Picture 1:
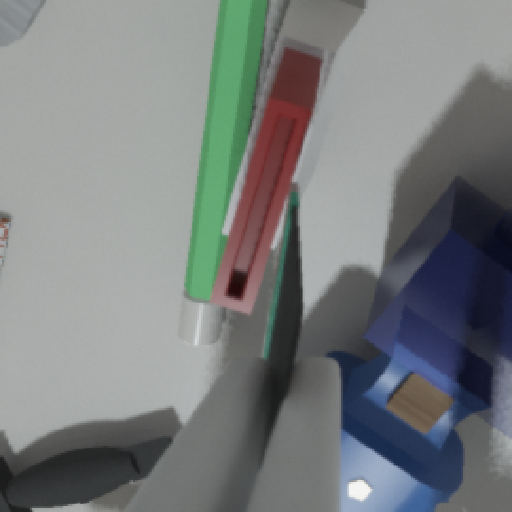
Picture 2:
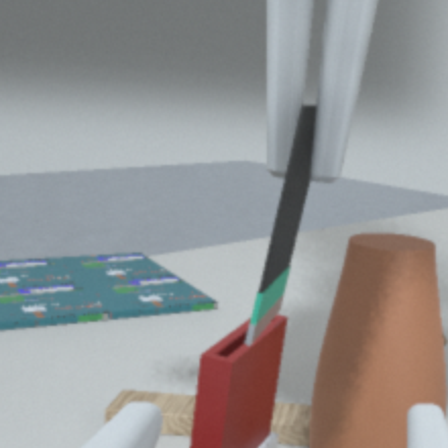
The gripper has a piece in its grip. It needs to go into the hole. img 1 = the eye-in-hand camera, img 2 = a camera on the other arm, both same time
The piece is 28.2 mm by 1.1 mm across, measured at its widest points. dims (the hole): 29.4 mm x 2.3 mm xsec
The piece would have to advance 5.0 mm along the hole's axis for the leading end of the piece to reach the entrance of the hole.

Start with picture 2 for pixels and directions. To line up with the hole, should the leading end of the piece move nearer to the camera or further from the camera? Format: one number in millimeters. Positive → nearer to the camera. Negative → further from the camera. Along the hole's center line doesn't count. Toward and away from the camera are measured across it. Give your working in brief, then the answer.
Picture 2: leading end at (264, 325), hole at (247, 334)
Picture 1: leading end at (278, 273), hole at (259, 210)
Let g be the gap along the axis, d the offset away from picture 2's camera, and s the offset to the right in picture 2
s ≈ 3.0 mm
In picture 2 it looks 2.0 mm out along the axis: 0.94 g + 0.34 d = 2.0
In picture 1 it looks 8.1 mm out along the axis: 0.38 g - 0.89 d - 0.25 s = 8.1
Solving: g = 5.0 mm, d = -7.8 mm
So: -7.8
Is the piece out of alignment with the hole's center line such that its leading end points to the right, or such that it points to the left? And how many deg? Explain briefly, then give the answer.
Leading end at (264, 325)
30 mm back along its center line: (299, 177)
If it were straight, that would be at (285, 174)
The difference has a component of 13.9 px to the right
At about 5.4 px/mm, that's 13.9 / 5.4 = 2.6 mm
Its rear end leans asin(2.6 / 30) = 5° that way, so its leading end points to the left
So: Left, 5°
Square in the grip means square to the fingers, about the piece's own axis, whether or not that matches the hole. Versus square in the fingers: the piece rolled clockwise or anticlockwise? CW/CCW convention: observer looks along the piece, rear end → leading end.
Clockwise
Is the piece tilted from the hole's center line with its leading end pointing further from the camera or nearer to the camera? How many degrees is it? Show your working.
If it were straight, the piece would be seen about 71° from end-on
It's seen about 73° from end-on
Its rear end leans 73 - 71 = 2° further from the camera, so its leading end points nearer to the camera
So: Nearer, 2°
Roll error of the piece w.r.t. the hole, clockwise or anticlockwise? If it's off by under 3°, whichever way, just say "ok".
Anticlockwise
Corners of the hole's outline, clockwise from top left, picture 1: (279, 115), (295, 120), (240, 298), (226, 294)
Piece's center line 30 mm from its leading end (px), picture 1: (279, 368)
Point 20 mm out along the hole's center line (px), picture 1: (244, 266)
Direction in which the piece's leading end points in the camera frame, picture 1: [-0.10, -0.40, 0.91]
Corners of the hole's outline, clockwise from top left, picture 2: (215, 353), (266, 314), (276, 317), (226, 356)
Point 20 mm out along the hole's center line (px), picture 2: (260, 240)
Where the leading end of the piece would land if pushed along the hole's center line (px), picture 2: (260, 349)
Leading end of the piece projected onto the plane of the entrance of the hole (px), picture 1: (281, 260)
